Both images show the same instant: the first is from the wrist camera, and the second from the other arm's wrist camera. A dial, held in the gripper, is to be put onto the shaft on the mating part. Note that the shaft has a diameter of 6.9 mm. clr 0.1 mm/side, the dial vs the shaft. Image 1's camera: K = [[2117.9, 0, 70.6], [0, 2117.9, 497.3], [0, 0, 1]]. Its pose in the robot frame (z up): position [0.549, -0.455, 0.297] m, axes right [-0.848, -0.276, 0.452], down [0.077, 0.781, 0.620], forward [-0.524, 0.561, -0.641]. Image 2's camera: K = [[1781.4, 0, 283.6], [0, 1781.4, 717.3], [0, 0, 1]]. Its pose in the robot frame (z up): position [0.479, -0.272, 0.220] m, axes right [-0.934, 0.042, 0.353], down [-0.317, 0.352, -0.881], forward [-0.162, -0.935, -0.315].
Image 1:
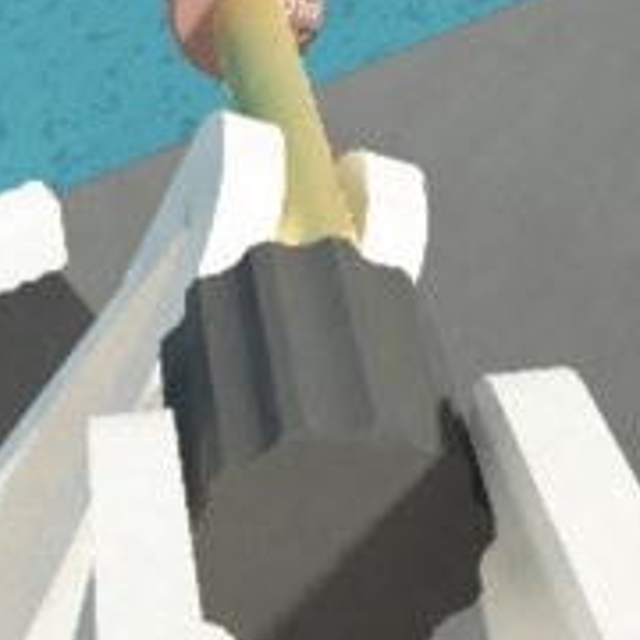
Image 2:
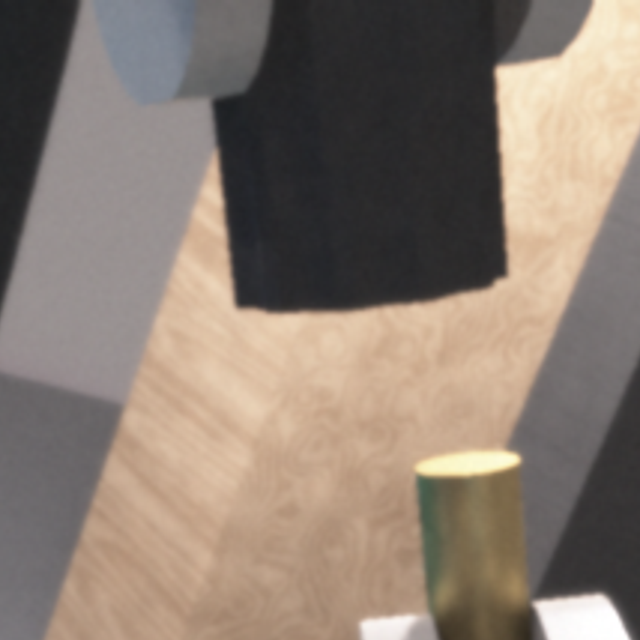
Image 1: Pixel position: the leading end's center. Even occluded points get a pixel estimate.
(297, 356)
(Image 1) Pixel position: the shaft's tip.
(332, 324)
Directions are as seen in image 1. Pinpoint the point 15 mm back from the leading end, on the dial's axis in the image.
(325, 492)
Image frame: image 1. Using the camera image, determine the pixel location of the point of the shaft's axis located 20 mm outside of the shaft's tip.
(375, 480)
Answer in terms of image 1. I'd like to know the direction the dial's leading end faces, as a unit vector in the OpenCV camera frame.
[-0.02, -0.59, 0.81]
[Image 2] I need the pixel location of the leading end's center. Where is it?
(370, 290)
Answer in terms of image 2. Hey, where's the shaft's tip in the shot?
(466, 463)
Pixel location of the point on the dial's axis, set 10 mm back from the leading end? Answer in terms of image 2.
(356, 129)
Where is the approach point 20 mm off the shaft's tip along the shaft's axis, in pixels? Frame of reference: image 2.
(441, 145)
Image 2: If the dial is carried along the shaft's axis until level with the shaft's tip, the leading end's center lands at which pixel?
(386, 465)
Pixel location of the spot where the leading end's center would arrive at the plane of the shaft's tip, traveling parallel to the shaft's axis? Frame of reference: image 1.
(277, 273)
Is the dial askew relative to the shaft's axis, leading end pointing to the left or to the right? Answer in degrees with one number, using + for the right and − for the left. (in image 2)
0
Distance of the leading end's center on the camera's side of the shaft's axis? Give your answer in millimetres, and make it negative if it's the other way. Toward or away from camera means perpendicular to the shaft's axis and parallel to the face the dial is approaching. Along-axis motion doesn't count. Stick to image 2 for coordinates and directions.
-2.3
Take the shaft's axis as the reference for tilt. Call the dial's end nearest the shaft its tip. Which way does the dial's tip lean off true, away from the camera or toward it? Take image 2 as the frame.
Away
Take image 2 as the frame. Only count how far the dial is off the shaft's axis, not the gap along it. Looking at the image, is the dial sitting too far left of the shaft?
Yes
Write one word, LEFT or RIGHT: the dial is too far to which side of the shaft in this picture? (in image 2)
LEFT
